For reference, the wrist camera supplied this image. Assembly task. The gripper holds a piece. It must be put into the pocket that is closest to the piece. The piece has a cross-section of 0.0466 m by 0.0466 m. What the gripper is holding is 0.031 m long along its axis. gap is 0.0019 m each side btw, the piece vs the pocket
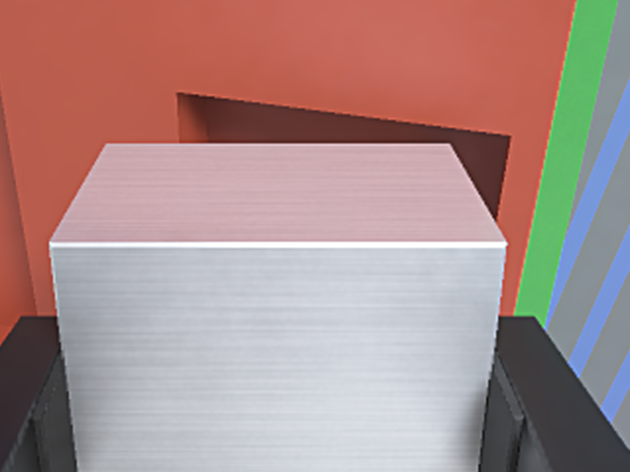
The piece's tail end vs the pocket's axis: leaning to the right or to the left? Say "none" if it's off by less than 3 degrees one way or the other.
Right

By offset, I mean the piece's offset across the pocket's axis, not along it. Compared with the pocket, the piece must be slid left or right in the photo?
Right

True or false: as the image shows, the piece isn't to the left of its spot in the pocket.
False

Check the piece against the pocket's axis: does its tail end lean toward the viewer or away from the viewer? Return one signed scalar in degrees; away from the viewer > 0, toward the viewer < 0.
-12

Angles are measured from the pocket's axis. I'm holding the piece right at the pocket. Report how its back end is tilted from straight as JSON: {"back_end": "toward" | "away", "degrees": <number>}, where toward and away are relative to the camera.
{"back_end": "toward", "degrees": 12}

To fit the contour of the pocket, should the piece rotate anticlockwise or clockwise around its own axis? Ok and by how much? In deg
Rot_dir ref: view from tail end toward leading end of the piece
2 degrees clockwise

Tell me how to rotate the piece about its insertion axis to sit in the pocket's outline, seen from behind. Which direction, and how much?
Clockwise, 2 degrees

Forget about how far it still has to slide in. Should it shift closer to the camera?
No

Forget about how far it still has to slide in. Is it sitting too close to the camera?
Yes

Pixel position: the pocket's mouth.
[328, 253]

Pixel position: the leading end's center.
[277, 292]

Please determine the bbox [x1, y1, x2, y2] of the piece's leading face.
[106, 142, 449, 422]

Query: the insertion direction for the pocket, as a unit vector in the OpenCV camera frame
[0.27, -0.47, 0.84]

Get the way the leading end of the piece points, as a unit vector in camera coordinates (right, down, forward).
[0.00, -0.38, 0.93]

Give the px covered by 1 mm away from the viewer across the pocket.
5.0

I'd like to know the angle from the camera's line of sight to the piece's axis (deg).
30

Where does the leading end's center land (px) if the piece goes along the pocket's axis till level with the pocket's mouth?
[303, 237]

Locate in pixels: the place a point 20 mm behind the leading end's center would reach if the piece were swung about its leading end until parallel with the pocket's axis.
[234, 385]
